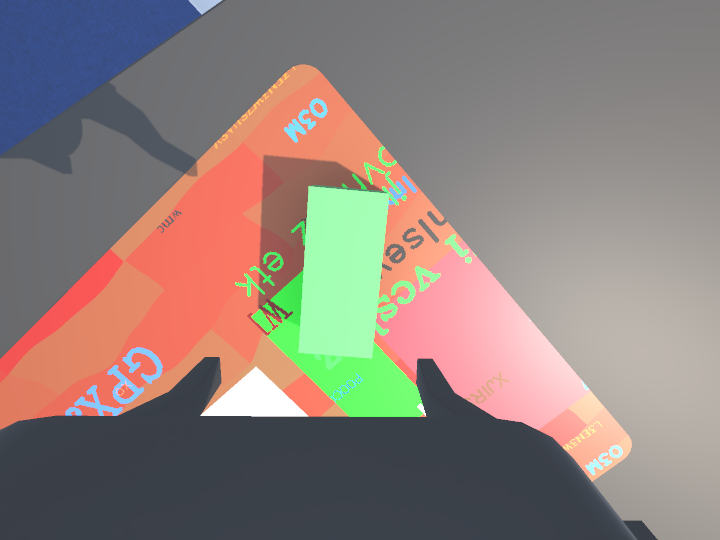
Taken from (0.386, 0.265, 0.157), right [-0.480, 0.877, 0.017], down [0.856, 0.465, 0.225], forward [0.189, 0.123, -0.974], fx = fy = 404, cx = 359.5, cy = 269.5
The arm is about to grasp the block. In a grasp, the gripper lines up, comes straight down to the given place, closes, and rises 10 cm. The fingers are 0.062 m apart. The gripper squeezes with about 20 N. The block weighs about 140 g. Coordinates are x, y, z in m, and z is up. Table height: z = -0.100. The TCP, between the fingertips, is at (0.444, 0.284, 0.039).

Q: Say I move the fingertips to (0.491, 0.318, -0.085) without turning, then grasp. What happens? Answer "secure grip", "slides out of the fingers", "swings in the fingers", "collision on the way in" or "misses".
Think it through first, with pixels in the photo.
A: Open fingertips: (299, 362) and (395, 362)
Their height above the table: 0.015 m
Way in: clear.
Between the pads: nothing. They close 0.009 m to the side of it.
Answer: misses

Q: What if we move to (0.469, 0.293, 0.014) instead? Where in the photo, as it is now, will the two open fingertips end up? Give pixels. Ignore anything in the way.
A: (234, 402) and (392, 403)

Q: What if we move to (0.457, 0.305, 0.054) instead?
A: (250, 461) and (460, 461)

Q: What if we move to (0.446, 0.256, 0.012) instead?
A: (172, 307) and (338, 309)

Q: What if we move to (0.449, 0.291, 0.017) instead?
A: (250, 361) and (415, 362)
